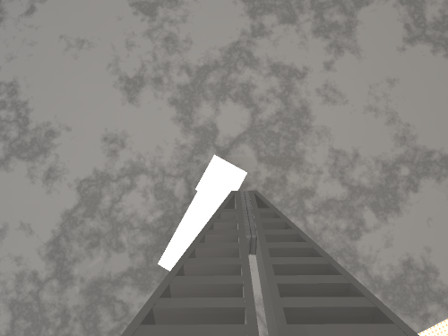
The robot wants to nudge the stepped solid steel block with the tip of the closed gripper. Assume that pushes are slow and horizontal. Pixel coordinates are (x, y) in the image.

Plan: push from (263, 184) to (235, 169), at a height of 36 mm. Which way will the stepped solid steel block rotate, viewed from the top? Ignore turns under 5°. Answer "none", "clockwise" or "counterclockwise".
counterclockwise

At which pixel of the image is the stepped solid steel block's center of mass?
(212, 196)

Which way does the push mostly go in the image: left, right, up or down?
left
